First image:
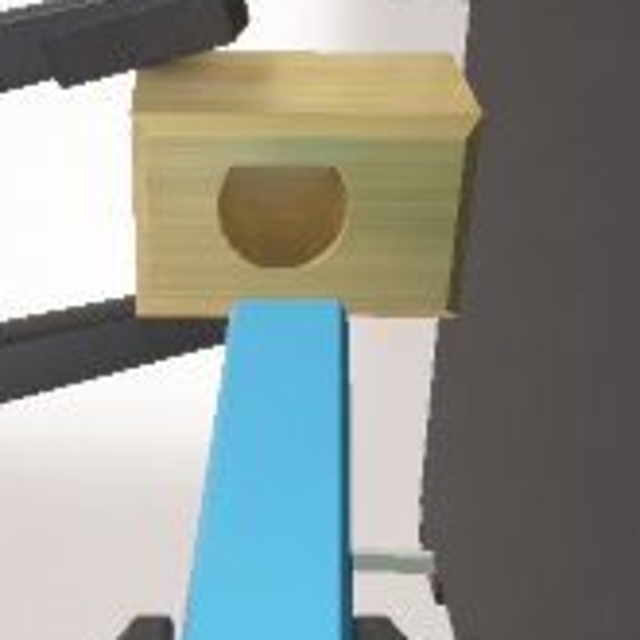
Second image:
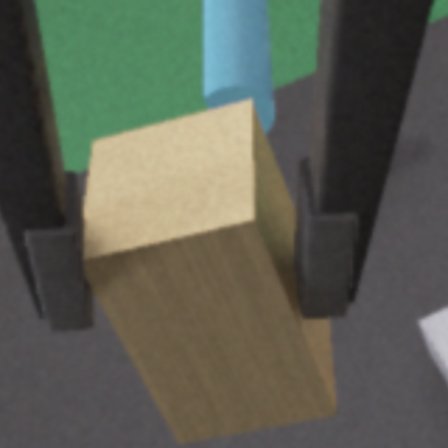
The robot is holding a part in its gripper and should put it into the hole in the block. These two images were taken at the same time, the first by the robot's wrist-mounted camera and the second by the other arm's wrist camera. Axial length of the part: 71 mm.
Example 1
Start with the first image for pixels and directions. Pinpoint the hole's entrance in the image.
(283, 207)
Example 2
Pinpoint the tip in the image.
(288, 332)
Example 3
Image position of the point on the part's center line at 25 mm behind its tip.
(280, 443)
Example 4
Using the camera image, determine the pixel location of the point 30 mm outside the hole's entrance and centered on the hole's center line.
(294, 312)
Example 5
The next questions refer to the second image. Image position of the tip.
(235, 116)
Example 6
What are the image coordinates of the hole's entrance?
(197, 203)
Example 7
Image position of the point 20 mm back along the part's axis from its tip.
(233, 46)
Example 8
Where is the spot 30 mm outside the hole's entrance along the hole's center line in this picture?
(201, 95)
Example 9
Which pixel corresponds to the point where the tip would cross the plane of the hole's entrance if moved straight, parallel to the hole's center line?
(235, 193)
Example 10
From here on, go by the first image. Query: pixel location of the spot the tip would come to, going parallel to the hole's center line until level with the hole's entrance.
(281, 259)
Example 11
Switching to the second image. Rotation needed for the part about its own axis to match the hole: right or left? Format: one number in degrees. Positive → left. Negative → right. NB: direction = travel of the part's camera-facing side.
2
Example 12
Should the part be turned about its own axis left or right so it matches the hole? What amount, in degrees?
left, 2°
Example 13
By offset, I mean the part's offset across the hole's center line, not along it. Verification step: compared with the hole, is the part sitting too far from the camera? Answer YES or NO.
NO
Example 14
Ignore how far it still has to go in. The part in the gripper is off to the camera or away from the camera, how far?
To the camera, 2.2 mm.
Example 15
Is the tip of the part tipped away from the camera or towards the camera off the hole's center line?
away
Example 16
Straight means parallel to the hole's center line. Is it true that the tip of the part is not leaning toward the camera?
Yes
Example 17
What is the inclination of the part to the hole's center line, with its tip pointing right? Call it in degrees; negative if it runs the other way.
1
